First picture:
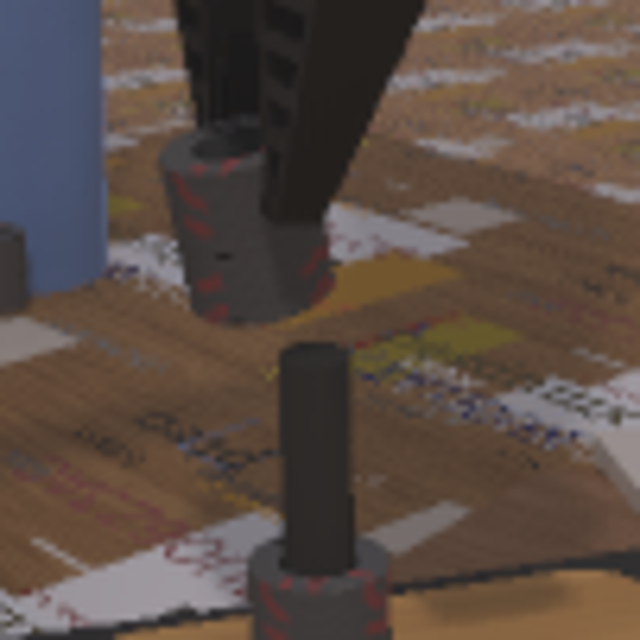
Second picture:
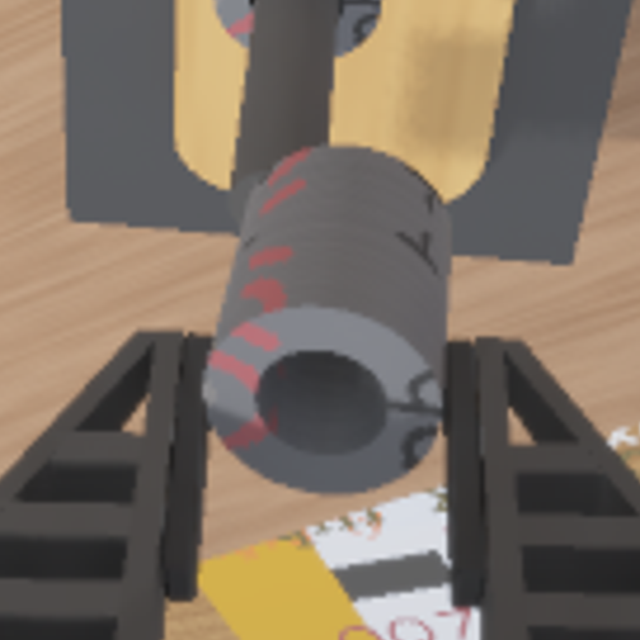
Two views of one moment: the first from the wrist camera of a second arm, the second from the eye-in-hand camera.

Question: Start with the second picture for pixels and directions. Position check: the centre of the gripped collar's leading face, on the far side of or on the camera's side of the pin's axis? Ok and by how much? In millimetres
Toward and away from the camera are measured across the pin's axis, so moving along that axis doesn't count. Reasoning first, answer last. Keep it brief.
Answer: The second picture: leading end at (348, 229), pin at (276, 205)
The first picture: leading end at (263, 293), pin at (314, 354)
Let g be the gap along the axis, d the offset away from the second picture's camera, and s the offset to the right in the second picture
s ≈ 6.9 mm
In the second picture it looks 1.5 mm out along the axis: 0.75 g + 0.66 d - 0.02 s = 1.5
In the first picture it looks -6.5 mm across the axis (right is positive): 0.96 d - 0.26 s = -6.5
Solving: g = 6.5 mm, d = -4.9 mm
So: Camera's side, 4.9 mm

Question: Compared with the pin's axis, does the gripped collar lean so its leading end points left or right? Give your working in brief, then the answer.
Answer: Leading end at (348, 229)
20 mm back along its center line: (322, 395)
If it were straight, that would be at (337, 429)
The difference has a component of 18.2 px left
At about 12.59 px/mm, that's 18.2 / 12.59 = 1.4 mm
Its rear end leans asin(1.4 / 20) = 4° that way, so its leading end points right
So: Right

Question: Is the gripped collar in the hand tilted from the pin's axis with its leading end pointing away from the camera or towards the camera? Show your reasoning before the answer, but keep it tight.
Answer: If it were straight, the gripped collar would be seen about 50° from end-on
It's seen about 39° from end-on
Its rear end leans 50 - 39 = 11° towards the camera, so its leading end points away from the camera
So: Away

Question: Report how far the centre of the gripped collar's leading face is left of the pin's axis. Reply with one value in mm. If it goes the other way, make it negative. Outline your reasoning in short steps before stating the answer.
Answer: Leading end at (348, 229), pin at (276, 205)
Gap along the axis ≈ 6.3 mm
Pushed straight on, it lands at (351, 176)
Its miss has a component of 72.8 px right
Scale that way ≈ 10.54 px/mm
Offset = 72.8 / 10.54 = 6.9 mm
So: -6.9

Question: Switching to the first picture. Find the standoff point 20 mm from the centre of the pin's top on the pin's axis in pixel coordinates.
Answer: (312, 201)

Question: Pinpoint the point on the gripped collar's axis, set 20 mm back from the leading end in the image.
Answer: (234, 149)

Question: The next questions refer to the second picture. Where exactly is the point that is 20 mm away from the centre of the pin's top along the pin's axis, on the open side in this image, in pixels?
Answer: (257, 390)

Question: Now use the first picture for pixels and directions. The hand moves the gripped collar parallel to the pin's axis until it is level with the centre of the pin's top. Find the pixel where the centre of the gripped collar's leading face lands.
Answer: (264, 340)
